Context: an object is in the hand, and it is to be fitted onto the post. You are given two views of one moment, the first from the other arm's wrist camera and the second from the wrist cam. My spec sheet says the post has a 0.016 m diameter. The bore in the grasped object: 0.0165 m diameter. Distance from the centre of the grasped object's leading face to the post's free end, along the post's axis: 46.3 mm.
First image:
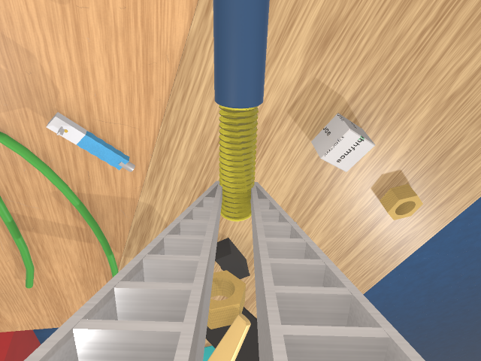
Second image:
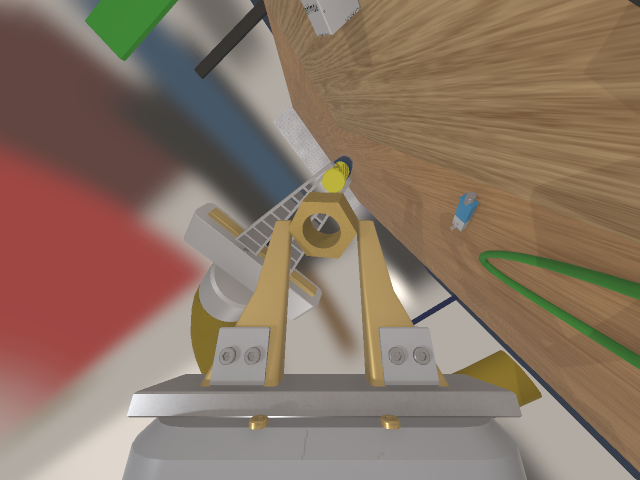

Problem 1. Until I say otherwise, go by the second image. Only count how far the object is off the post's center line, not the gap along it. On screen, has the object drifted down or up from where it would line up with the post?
Down

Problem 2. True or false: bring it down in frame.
False

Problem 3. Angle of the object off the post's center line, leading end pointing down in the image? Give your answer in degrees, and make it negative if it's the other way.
-3

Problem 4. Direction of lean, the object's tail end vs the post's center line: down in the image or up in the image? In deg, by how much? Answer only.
3 deg down
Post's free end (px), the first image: [236, 212]
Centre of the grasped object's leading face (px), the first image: [219, 288]
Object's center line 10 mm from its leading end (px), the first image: [219, 302]
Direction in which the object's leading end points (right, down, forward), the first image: [0.03, -0.90, -0.43]
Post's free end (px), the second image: [333, 181]
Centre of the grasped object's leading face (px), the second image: [327, 218]
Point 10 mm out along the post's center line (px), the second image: [331, 184]
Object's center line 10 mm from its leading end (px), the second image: [323, 227]
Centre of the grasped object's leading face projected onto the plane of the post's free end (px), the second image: [337, 195]
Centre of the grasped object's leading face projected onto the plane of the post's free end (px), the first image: [218, 217]

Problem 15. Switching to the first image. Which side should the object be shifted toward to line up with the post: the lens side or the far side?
the far side

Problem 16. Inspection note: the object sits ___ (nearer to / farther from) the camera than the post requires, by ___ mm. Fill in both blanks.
Nearer to, 4.5 mm

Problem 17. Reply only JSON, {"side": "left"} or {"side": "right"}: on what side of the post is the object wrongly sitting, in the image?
{"side": "left"}

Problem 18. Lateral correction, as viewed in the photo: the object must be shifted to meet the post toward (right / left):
Right
